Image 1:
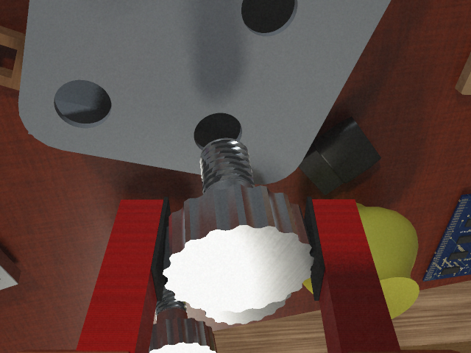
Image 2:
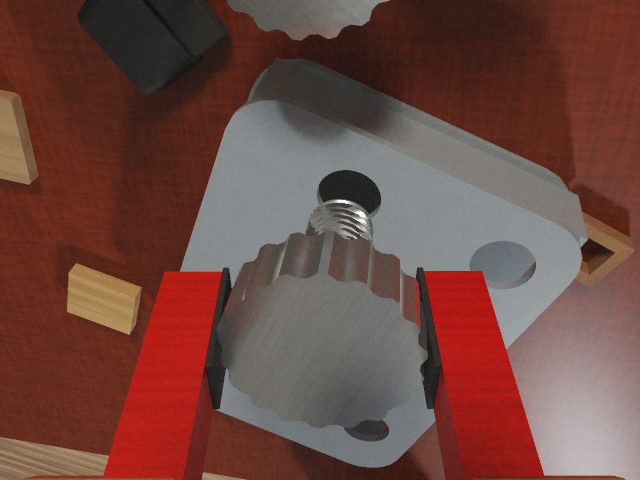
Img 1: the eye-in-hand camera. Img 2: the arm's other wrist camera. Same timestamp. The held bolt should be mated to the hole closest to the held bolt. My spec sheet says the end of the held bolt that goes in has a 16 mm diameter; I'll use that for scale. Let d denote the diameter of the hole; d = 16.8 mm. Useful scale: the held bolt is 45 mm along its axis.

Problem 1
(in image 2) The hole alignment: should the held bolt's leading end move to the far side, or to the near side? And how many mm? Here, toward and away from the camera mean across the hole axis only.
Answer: 0.2 mm to the far side

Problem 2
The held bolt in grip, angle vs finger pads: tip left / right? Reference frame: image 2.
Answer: right

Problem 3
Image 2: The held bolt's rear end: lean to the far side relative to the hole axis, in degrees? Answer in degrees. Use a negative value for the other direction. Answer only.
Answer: -6
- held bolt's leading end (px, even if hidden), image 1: (224, 155)
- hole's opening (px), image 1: (218, 134)
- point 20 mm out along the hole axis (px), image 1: (228, 169)
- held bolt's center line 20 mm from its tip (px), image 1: (230, 201)
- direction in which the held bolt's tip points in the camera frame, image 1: [-0.11, -0.70, 0.71]
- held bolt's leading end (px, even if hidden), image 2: (340, 225)
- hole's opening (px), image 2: (348, 197)
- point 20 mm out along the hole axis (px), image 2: (334, 246)
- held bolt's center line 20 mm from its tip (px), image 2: (332, 275)
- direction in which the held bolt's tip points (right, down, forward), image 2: [0.11, -0.55, 0.83]
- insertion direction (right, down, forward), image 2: [0.20, -0.62, 0.76]
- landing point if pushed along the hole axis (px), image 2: (349, 197)
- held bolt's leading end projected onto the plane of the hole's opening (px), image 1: (218, 134)

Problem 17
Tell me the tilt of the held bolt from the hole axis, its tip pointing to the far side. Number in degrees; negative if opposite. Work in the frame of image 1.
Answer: -4

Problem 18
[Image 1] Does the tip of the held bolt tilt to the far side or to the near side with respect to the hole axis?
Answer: near side
